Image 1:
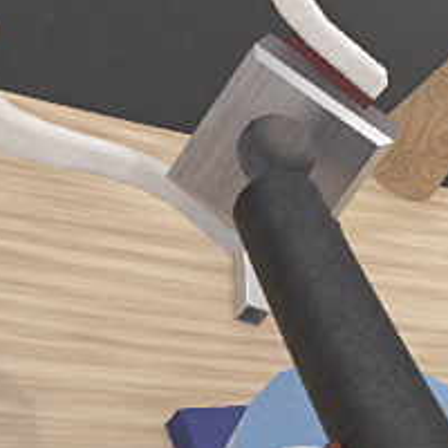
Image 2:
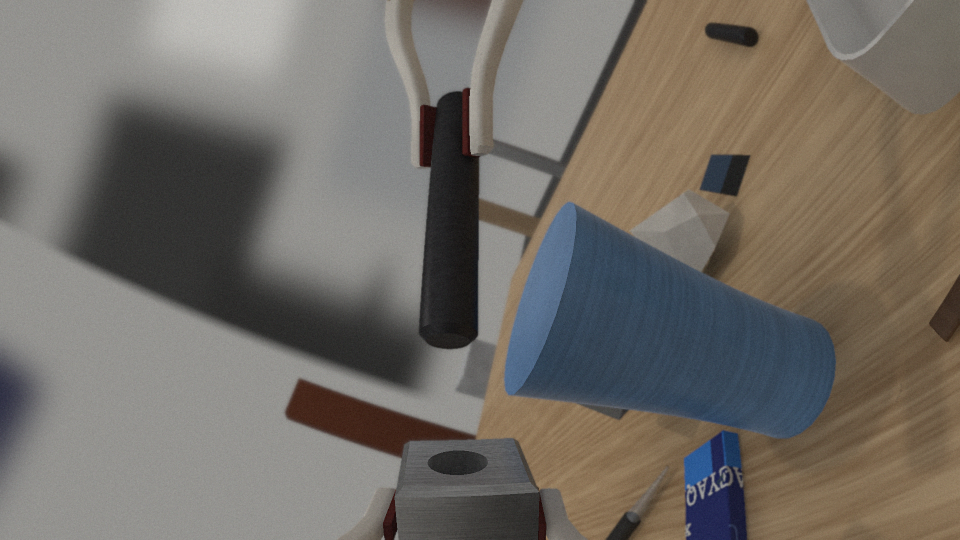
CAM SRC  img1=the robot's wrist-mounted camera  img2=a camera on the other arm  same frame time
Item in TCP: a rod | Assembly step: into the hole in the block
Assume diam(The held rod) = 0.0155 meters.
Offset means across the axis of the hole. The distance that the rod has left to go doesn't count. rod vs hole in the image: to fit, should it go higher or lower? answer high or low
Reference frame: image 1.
high
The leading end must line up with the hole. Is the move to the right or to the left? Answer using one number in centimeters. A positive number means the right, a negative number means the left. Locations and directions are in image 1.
-0.5
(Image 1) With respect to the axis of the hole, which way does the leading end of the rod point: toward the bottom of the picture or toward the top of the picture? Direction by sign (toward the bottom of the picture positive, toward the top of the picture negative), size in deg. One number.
-20
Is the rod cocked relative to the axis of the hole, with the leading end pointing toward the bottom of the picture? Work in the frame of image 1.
No
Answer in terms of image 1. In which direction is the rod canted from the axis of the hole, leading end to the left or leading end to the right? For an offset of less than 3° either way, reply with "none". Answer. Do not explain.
Left
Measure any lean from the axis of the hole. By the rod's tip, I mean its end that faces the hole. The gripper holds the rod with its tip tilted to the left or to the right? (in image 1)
The tip is tilted to the left.
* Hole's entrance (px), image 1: [275, 152]
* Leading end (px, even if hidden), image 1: [274, 201]
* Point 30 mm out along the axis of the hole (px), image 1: [247, 190]
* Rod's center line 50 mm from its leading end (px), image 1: [374, 405]
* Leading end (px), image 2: [448, 341]
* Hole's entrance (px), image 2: [457, 462]
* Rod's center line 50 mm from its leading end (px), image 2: [454, 187]
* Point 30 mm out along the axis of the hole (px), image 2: [455, 351]
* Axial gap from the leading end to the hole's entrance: 3.2 cm
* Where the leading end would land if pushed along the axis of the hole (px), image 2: [451, 455]
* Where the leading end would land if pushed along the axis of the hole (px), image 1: [300, 160]
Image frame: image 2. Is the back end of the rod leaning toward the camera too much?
No
